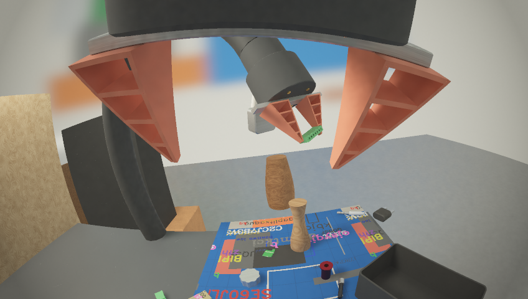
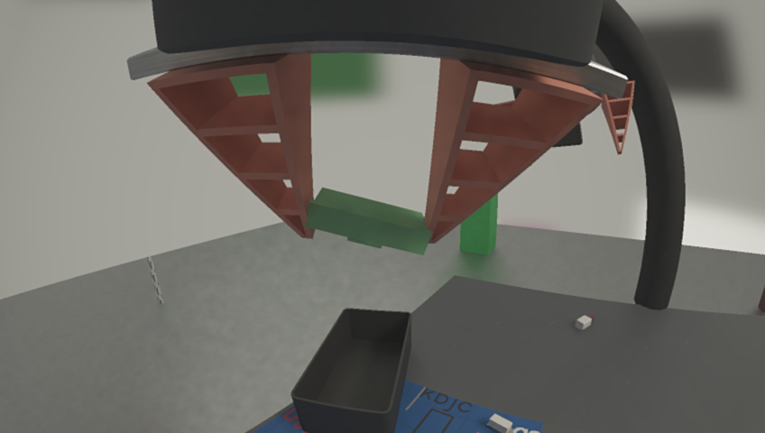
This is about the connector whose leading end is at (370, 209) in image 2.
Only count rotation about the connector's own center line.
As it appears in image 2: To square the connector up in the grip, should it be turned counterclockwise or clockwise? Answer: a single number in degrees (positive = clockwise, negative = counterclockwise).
-12.7

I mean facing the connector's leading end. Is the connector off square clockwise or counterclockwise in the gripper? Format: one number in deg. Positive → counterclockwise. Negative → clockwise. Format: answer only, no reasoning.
12.7
